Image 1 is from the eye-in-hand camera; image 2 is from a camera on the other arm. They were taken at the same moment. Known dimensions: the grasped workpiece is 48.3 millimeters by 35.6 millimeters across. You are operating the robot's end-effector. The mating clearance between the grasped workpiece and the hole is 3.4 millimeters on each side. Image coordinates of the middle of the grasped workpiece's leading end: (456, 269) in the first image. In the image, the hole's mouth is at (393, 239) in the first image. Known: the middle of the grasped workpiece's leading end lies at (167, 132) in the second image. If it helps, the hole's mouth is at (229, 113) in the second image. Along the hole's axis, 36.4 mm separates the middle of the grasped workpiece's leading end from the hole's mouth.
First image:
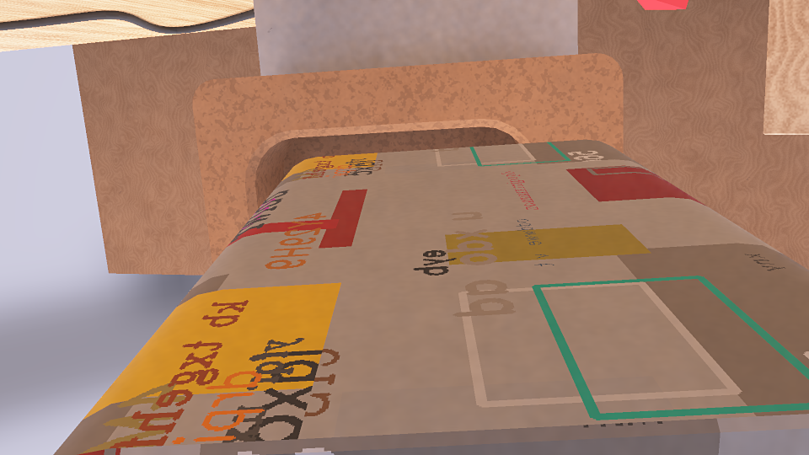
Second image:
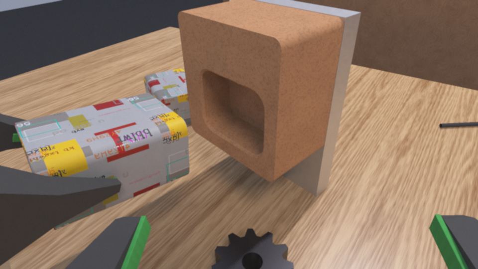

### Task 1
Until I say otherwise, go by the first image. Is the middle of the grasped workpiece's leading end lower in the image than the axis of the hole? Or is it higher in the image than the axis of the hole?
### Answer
Higher
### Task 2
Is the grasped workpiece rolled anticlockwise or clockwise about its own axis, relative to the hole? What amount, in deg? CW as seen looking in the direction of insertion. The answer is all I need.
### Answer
0 deg
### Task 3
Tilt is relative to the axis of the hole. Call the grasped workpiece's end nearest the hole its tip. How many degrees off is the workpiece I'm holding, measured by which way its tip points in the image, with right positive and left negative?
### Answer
-4°
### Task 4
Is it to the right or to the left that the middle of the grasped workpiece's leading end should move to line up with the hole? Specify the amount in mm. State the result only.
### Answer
Left, 12.7 mm
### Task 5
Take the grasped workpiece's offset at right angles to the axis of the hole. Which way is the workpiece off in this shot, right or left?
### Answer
It's off to the right.
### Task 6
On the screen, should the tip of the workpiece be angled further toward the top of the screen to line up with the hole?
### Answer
No
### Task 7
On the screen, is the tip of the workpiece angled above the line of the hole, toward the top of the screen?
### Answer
Yes
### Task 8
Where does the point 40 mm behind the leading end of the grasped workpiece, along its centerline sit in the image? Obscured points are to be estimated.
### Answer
(483, 428)
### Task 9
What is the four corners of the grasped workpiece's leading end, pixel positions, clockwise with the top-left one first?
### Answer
(279, 161), (625, 139), (618, 367), (306, 383)
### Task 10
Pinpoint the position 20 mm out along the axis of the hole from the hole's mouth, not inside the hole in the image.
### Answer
(382, 265)
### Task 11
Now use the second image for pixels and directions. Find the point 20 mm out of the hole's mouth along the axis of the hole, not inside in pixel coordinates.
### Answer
(203, 125)
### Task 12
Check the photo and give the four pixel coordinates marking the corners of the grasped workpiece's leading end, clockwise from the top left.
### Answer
(145, 90), (187, 122), (189, 177), (151, 140)
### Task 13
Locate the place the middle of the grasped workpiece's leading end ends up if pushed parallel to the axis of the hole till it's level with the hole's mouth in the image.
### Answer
(216, 110)
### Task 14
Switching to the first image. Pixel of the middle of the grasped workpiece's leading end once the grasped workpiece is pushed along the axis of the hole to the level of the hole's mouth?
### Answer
(457, 220)
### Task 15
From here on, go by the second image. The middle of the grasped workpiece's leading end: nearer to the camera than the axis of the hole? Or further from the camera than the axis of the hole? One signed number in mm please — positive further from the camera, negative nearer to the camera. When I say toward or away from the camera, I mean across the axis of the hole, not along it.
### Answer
12.4
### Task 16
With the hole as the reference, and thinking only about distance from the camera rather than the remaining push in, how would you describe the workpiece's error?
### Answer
Further from the camera than the target
